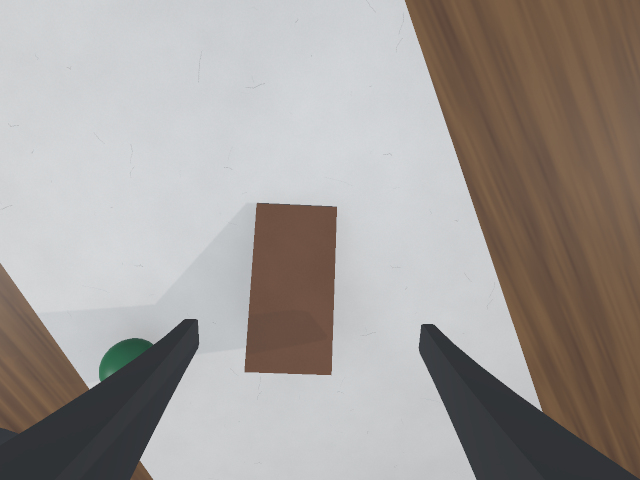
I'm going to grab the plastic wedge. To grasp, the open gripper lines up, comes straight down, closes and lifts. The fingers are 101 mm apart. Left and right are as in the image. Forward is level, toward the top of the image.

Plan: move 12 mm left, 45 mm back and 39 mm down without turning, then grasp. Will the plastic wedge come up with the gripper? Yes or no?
No

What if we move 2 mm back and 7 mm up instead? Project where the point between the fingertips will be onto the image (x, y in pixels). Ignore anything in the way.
[309, 346]

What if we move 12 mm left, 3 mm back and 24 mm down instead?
[288, 316]

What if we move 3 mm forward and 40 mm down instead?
[310, 294]

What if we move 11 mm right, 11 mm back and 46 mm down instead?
[329, 312]
